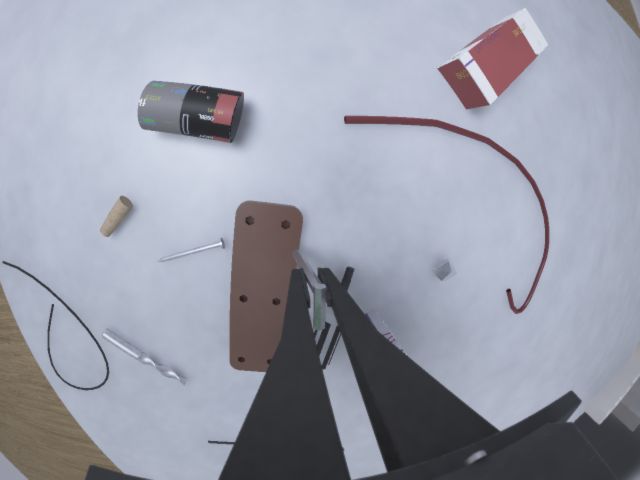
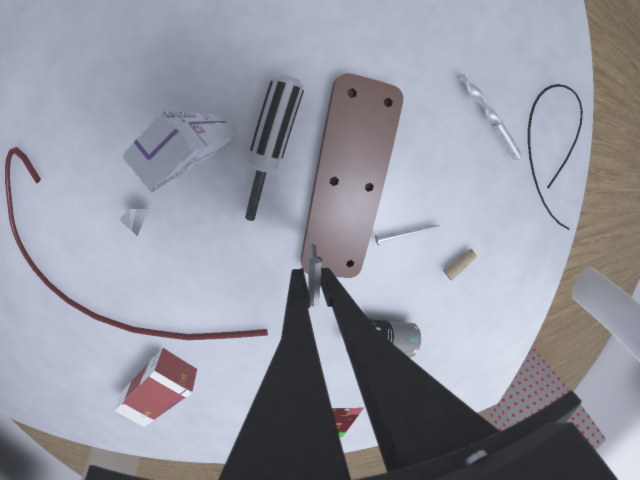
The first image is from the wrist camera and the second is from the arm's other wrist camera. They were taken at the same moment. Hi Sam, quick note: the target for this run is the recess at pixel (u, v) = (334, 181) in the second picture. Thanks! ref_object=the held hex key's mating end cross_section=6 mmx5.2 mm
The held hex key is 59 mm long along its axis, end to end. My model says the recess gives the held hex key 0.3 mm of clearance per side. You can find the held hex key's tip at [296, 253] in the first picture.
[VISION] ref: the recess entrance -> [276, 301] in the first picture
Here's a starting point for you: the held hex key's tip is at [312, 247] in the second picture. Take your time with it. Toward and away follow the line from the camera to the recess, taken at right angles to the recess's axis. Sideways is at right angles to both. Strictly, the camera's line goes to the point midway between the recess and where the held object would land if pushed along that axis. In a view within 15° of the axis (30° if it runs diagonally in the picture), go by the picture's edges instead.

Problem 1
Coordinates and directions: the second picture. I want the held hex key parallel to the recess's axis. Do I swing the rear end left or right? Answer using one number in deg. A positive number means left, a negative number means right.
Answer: -5

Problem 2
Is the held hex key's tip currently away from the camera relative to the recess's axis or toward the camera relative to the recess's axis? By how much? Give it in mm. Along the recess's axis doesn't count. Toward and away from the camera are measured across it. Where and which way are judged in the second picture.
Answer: Away, 30 mm

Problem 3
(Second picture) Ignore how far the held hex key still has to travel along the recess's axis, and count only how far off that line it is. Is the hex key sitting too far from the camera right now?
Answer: Yes

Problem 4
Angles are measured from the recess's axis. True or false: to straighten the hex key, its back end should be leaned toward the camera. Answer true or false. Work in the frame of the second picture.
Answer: false

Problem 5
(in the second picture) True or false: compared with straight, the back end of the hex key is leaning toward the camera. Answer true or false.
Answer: true

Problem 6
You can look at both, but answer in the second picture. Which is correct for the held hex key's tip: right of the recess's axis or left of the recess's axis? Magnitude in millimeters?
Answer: Left, 31 mm

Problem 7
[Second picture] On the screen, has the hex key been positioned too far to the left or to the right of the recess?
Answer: It has been positioned too far to the left.
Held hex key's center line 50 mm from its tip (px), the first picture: [316, 286]
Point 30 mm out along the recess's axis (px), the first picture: [277, 323]
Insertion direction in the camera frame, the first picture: [-0.17, -0.29, 0.94]
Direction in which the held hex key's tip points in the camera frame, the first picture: [-0.27, -0.30, 0.92]
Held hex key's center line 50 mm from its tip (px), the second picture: [313, 290]
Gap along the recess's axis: 12 mm
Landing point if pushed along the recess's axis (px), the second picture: [310, 239]
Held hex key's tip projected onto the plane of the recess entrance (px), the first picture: [295, 247]

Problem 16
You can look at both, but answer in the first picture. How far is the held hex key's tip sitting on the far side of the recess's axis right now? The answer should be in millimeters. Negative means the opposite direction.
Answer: -39
